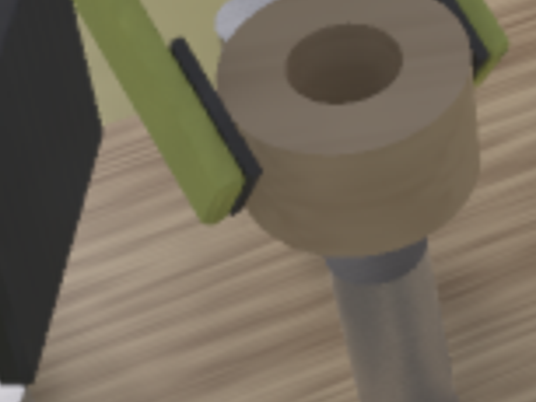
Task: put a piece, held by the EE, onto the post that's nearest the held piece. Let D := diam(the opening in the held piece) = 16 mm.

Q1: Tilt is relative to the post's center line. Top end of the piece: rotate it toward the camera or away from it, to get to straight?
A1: Away
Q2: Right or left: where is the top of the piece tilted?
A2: right
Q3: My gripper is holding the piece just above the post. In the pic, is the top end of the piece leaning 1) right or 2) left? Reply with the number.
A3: 1
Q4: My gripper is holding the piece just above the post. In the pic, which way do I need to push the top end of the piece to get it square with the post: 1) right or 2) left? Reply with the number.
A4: 2
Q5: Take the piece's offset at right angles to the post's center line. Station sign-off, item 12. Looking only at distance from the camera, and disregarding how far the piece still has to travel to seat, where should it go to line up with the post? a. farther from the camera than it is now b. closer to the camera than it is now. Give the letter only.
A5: b
